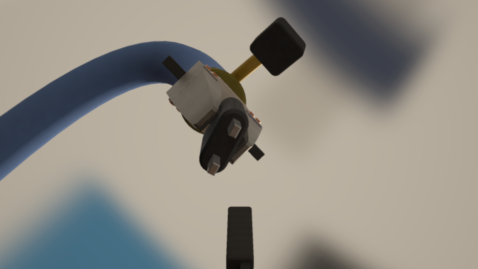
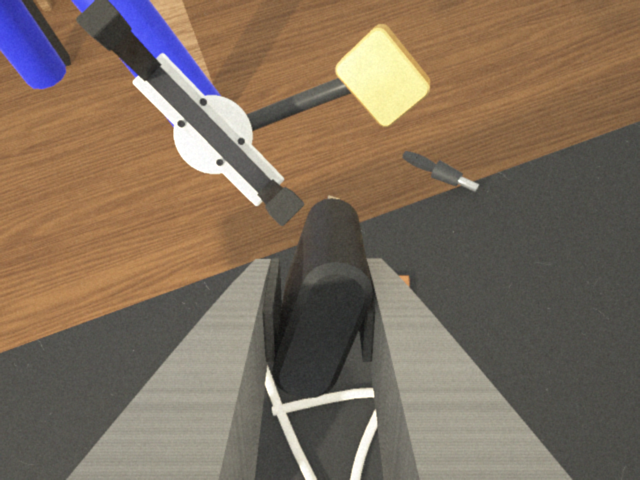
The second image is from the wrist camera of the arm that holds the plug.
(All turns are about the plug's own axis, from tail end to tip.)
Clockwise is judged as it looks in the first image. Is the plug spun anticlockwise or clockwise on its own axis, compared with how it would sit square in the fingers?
Anticlockwise
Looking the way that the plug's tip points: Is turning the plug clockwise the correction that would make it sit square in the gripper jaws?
No
